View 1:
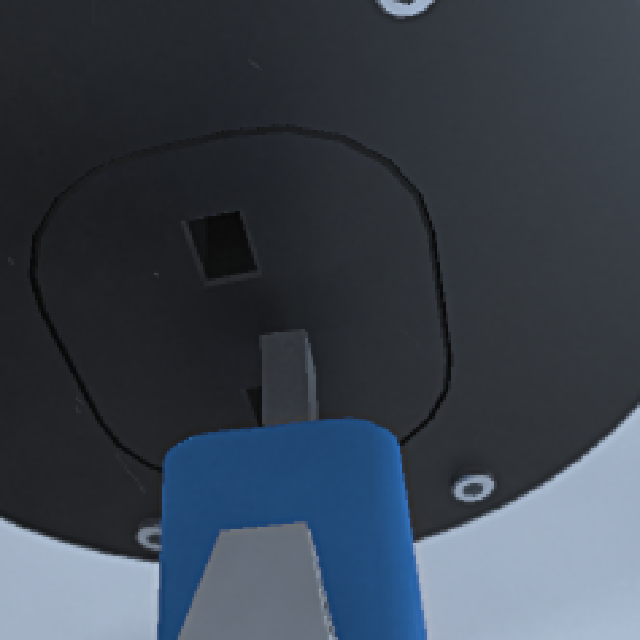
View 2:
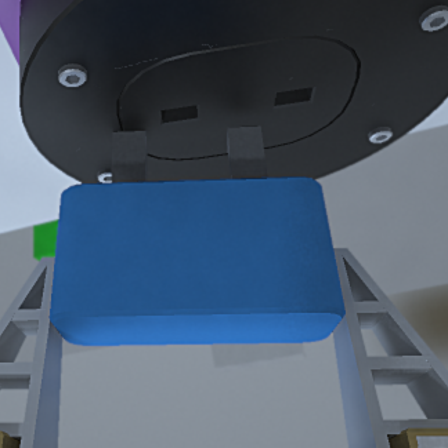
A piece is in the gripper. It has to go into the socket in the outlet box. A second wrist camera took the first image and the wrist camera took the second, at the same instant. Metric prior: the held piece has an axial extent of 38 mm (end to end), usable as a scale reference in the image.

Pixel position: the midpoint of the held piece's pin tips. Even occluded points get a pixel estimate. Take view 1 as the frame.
(306, 415)
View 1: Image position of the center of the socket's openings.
(251, 335)
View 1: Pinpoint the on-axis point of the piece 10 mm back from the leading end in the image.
(309, 502)
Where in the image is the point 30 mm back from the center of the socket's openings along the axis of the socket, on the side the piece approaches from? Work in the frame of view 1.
(262, 609)
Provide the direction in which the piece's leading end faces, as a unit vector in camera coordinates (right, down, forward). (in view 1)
[0.00, -0.84, 0.54]
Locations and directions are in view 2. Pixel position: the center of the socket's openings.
(236, 106)
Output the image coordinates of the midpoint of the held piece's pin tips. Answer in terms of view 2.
(186, 132)
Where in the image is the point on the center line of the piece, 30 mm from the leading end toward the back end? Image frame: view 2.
(192, 281)
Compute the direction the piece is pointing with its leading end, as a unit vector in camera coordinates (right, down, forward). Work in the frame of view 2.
[0.00, -0.84, 0.54]
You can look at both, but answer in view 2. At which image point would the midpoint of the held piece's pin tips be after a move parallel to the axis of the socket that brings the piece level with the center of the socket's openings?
(184, 123)
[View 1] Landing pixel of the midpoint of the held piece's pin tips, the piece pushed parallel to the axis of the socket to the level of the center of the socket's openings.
(304, 399)
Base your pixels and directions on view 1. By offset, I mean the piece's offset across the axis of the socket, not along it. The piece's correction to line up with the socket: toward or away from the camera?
Toward
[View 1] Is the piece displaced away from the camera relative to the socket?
Yes
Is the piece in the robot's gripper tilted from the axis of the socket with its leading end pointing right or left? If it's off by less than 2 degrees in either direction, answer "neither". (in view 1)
neither
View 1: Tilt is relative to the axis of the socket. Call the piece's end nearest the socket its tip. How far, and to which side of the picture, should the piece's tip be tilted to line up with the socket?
2° to the left
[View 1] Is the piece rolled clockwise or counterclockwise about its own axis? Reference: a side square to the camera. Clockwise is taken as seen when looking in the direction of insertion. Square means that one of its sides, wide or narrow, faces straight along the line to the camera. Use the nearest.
counterclockwise
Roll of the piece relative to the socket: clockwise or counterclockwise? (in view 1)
clockwise
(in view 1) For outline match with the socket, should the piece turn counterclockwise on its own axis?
yes
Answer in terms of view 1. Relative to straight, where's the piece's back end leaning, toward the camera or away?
It's leaning away from the camera.
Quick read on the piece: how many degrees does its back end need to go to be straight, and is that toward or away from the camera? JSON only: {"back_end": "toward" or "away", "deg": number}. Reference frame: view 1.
{"back_end": "toward", "deg": 7}
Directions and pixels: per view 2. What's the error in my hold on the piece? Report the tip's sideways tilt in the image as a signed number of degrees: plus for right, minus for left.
6°
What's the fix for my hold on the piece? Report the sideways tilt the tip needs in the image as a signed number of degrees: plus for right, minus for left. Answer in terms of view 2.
-6°
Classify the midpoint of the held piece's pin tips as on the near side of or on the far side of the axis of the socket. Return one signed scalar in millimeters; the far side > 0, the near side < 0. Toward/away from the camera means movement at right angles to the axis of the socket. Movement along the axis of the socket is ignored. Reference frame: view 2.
2.1
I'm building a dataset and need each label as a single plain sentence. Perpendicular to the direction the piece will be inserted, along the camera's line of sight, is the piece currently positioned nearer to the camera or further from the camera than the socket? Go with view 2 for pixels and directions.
It is positioned further from the camera.
